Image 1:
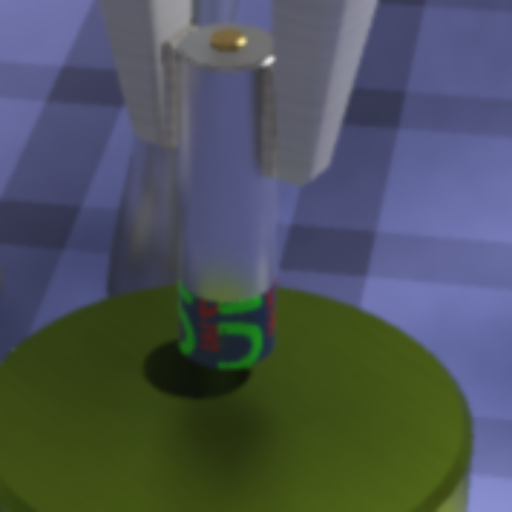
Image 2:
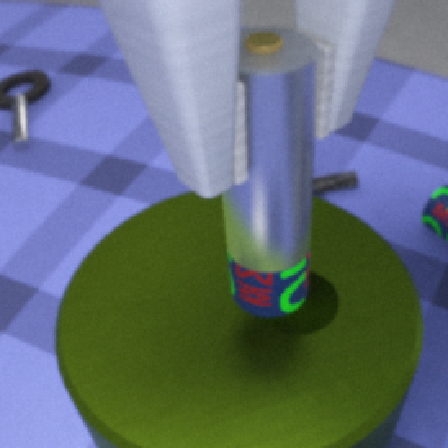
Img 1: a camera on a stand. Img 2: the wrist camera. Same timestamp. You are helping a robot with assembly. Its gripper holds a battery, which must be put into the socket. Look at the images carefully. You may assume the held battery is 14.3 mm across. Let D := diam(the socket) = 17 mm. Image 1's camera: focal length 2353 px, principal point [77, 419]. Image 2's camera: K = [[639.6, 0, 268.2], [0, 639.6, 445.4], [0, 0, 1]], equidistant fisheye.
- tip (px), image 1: [227, 343]
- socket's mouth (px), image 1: [197, 367]
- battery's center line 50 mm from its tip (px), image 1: [227, 44]
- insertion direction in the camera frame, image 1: [0.03, 0.81, 0.58]
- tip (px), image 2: [269, 288]
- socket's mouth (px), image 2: [296, 300]
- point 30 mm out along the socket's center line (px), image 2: [302, 186]
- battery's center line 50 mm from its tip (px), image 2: [263, 47]
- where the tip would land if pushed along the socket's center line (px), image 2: [269, 312]
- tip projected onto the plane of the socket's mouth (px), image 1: [226, 383]

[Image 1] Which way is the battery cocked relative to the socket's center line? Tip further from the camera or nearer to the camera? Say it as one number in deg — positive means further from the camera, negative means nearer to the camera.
0.8

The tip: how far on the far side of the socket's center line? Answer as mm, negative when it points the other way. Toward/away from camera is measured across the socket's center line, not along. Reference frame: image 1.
-4.3

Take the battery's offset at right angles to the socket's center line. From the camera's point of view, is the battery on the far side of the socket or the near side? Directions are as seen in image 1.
The near side

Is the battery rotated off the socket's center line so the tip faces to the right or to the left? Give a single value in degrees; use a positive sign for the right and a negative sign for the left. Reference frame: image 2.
0.6

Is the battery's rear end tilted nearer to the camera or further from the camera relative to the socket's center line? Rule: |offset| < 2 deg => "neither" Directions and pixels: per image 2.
neither
